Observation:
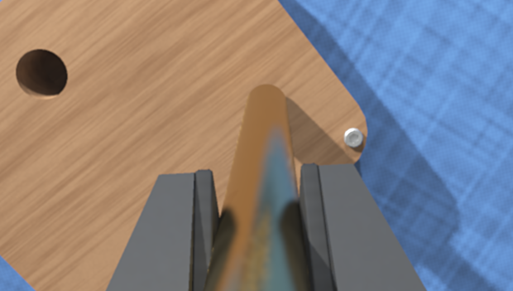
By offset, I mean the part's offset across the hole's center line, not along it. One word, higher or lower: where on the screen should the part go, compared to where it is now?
higher

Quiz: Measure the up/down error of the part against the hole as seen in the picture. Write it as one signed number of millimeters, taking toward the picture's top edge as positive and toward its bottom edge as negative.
-7 mm

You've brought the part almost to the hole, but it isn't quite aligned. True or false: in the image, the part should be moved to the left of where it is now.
True

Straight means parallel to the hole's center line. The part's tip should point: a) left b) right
a

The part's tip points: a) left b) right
b
